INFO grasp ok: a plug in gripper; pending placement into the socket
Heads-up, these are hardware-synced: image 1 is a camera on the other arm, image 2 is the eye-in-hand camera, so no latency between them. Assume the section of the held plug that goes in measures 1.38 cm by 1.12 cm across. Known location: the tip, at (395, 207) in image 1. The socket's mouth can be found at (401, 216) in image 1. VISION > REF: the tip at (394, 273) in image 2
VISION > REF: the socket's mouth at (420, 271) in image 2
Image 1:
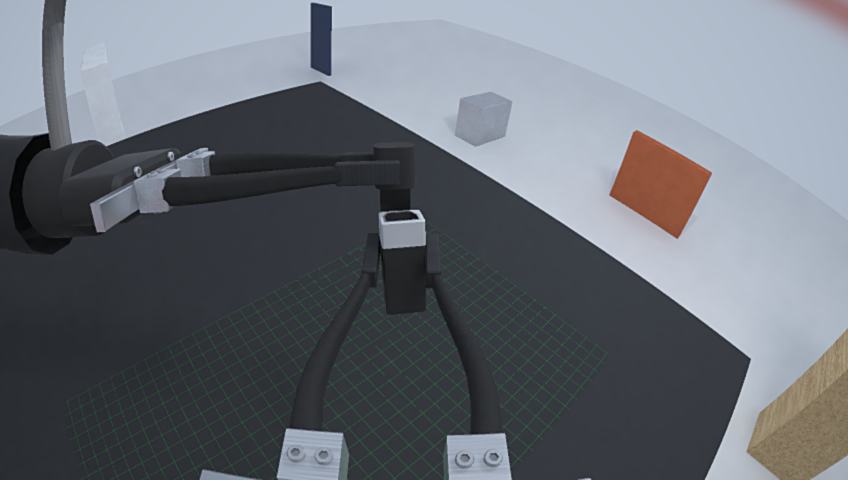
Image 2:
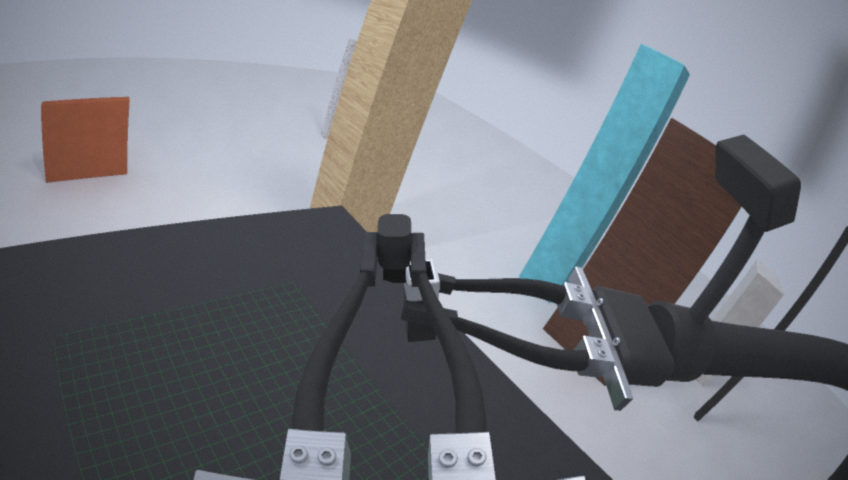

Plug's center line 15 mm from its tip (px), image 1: (394, 176)
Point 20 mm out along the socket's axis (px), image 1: (399, 172)
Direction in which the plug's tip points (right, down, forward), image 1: [0.00, 0.92, 0.39]
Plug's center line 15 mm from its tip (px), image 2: (394, 250)
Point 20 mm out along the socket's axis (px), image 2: (421, 239)
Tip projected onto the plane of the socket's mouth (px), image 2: (394, 274)
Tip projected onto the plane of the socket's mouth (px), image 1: (395, 207)

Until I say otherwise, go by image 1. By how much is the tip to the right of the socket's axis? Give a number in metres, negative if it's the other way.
-0.0024

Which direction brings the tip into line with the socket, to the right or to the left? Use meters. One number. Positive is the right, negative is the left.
0.0024

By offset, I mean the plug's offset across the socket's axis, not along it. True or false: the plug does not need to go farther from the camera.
True

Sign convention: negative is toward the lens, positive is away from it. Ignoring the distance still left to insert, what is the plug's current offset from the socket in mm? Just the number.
13.2

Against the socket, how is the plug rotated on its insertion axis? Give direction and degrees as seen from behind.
Clockwise 6.2°

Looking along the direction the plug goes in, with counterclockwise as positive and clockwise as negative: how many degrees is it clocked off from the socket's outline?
-6.2°

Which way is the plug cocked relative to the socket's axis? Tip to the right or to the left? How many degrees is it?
0.9° left

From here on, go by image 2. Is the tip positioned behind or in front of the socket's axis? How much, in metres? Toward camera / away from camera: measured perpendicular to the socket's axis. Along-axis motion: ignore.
0.0023 m in front

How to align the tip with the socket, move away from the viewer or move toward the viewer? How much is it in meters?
0.0023 m away

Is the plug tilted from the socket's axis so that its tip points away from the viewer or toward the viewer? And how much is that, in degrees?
0.9° toward
